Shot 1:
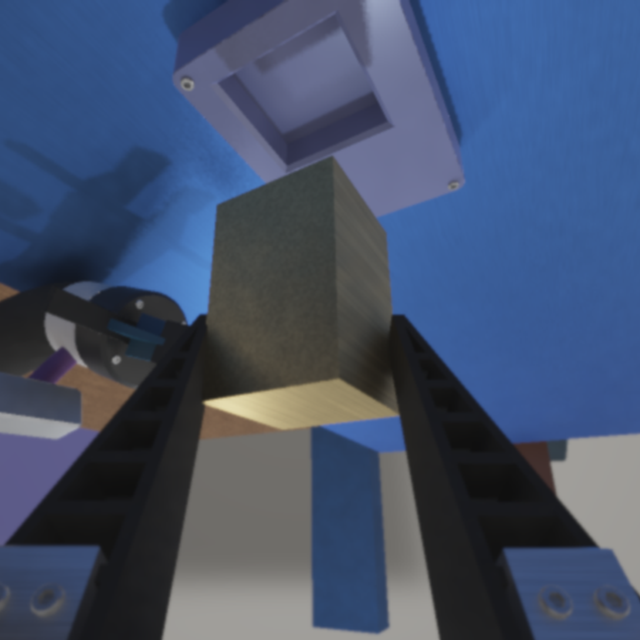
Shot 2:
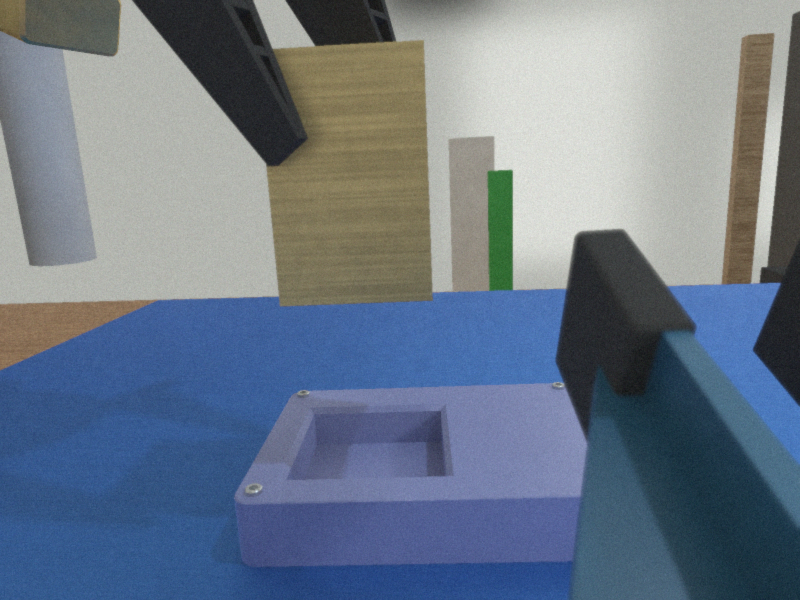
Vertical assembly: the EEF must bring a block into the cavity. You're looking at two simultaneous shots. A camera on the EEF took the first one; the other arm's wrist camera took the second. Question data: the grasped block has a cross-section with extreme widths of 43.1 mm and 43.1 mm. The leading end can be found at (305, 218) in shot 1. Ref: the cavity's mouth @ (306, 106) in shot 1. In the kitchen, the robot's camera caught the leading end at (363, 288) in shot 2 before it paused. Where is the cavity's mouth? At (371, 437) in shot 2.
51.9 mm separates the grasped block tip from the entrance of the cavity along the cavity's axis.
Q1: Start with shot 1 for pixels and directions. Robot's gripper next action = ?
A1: It's lined up and straight, so push it straight in.
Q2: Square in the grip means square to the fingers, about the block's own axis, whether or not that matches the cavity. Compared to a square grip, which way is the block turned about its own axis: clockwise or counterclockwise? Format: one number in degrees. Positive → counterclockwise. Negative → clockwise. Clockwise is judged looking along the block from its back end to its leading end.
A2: +30
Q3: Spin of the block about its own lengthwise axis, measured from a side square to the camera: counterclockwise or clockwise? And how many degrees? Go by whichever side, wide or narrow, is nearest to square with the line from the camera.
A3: counterclockwise, 30 deg
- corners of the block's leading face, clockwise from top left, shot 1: (216, 204), (332, 154), (386, 232), (285, 264)
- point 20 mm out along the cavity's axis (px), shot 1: (306, 146)
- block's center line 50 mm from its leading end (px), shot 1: (305, 353)
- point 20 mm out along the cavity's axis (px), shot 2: (368, 381)
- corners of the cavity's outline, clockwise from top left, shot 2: (313, 409), (440, 405), (446, 472), (284, 476)
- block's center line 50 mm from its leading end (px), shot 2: (353, 123)
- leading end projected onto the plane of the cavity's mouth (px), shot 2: (372, 438)
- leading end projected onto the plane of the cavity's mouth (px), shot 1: (305, 108)
